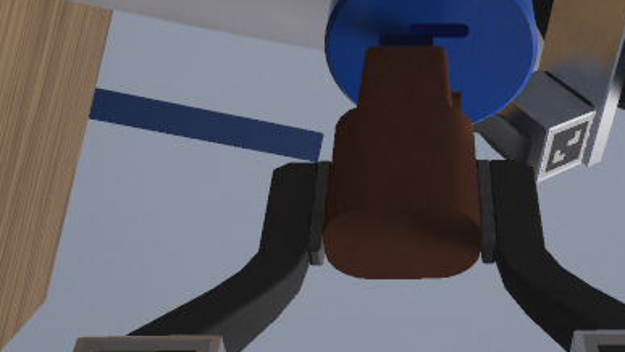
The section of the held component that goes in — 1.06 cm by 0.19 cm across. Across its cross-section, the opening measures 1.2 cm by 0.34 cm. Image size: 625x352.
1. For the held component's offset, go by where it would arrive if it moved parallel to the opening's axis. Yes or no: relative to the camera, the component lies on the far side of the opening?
Yes

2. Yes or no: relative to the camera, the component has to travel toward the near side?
Yes

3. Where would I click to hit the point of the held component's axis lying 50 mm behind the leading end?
(402, 243)

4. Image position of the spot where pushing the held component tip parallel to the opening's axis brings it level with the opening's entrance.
(406, 37)

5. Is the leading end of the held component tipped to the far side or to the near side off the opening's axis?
Near side

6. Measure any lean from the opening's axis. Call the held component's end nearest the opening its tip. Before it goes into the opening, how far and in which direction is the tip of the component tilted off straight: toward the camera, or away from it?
2° toward the camera

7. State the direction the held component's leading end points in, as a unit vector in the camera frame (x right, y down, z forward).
[-0.02, -0.64, 0.77]

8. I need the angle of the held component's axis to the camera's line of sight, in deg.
37°

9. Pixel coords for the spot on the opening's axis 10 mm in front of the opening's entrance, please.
(438, 61)

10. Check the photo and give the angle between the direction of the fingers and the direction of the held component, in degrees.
0°

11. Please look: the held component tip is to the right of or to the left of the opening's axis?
Left

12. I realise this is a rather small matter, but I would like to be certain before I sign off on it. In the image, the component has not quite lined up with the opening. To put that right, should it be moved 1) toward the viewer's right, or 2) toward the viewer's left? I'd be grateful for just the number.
1

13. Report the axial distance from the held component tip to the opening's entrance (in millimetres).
0.2 mm

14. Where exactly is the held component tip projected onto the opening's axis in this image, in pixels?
(438, 31)

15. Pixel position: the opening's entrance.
(438, 30)

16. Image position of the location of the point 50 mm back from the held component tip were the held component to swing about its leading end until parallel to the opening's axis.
(398, 235)

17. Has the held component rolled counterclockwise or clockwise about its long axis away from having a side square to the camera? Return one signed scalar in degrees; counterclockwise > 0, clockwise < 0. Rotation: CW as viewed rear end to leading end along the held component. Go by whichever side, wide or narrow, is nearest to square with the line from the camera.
2

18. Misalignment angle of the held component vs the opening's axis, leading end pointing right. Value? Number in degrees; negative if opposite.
-1

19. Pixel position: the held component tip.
(406, 38)

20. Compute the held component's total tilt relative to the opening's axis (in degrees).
2°
